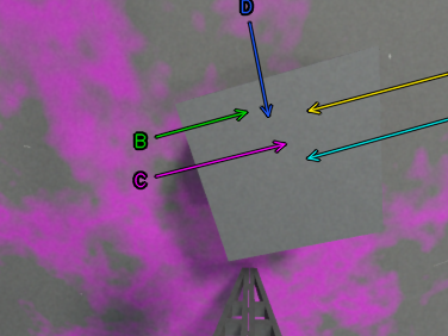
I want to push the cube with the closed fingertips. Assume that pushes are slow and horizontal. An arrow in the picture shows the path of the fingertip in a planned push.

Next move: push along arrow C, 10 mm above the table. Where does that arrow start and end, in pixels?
From (156, 176) to (284, 144)

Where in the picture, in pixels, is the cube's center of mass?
(281, 153)

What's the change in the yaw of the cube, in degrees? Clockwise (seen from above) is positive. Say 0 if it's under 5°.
0
